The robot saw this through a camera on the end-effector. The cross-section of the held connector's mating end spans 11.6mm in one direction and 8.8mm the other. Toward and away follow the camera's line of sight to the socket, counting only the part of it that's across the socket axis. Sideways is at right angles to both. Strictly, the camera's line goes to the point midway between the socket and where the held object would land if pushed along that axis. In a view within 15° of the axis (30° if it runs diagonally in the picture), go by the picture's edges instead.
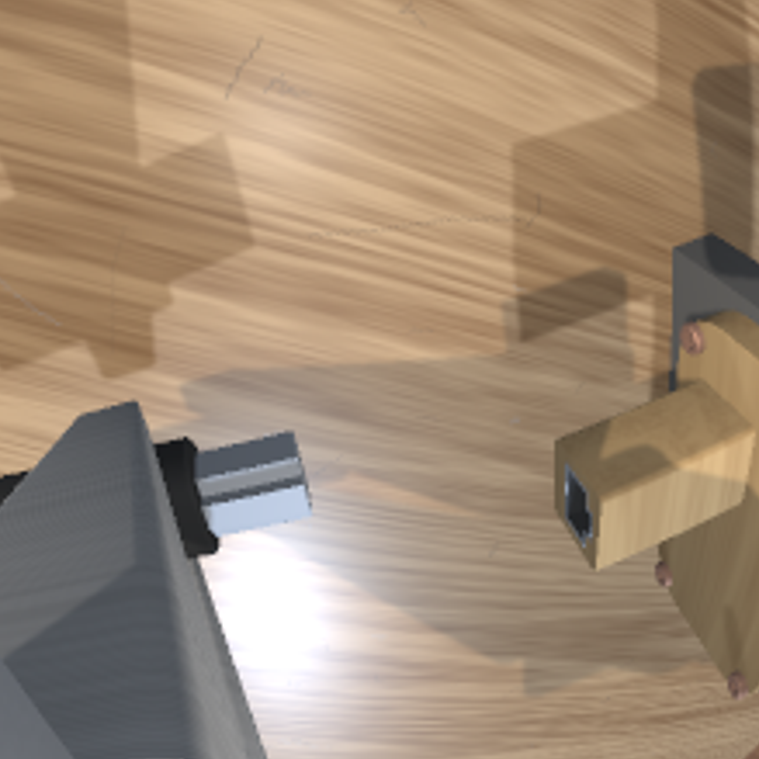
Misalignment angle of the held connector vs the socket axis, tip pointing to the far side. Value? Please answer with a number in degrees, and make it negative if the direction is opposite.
-4
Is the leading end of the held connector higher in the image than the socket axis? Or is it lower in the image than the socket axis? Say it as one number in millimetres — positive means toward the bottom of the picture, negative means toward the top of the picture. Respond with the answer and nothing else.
-19.0
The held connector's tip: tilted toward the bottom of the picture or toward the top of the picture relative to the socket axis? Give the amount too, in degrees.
4° down
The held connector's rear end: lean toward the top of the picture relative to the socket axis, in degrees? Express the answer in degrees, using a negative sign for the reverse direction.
+4
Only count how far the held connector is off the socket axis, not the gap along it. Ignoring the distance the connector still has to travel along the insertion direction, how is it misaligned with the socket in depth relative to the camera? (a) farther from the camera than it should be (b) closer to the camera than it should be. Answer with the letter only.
b
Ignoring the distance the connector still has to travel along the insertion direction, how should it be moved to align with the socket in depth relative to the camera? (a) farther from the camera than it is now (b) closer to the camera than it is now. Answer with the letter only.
a
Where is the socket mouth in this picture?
(576, 505)
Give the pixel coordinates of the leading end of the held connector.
(303, 473)
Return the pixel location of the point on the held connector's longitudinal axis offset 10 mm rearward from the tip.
(237, 488)
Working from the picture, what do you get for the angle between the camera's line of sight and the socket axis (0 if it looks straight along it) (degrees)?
71
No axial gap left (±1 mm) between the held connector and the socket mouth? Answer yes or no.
No
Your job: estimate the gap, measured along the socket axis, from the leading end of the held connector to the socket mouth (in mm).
44.3
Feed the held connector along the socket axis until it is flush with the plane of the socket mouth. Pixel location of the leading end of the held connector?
(574, 382)
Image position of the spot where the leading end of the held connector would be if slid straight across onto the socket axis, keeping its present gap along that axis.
(333, 589)
